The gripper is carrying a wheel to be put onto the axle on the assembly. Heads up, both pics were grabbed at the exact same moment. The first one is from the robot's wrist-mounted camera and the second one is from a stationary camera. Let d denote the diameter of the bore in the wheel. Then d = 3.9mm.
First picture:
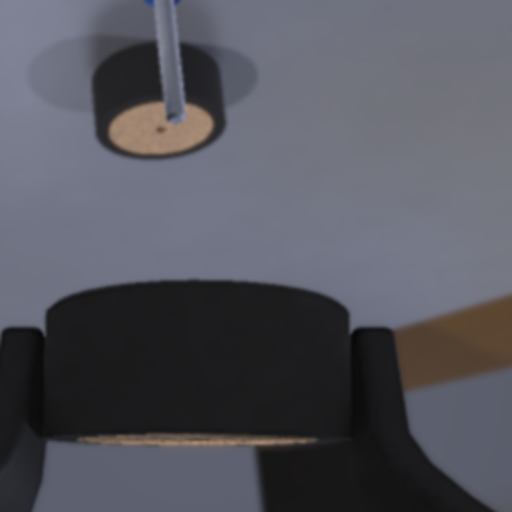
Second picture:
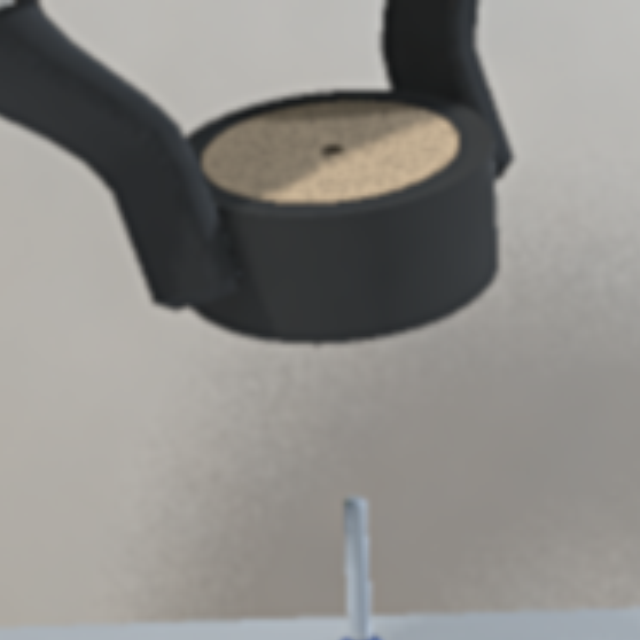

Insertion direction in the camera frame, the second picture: [0.06, 0.87, 0.49]
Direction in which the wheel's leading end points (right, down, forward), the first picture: [0.00, -0.99, 0.13]

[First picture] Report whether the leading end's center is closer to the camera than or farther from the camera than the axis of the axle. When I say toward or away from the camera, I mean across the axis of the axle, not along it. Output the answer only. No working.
Closer

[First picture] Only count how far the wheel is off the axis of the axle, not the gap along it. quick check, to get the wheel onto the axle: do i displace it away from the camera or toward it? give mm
away from the camera, 1.2 mm
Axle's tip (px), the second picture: (354, 498)
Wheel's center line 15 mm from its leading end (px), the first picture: (197, 414)
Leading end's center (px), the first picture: (197, 314)

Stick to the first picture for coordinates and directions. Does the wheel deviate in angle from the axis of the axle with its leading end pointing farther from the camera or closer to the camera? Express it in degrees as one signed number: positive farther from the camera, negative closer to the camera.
-4

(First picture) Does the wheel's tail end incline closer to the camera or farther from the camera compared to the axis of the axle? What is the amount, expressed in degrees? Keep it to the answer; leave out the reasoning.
Farther, 4°
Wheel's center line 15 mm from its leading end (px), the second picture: (332, 176)
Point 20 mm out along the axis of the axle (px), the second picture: (349, 365)
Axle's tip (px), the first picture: (176, 120)
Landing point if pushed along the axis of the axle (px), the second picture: (349, 496)
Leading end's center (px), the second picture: (340, 278)
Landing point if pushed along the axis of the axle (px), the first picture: (176, 116)
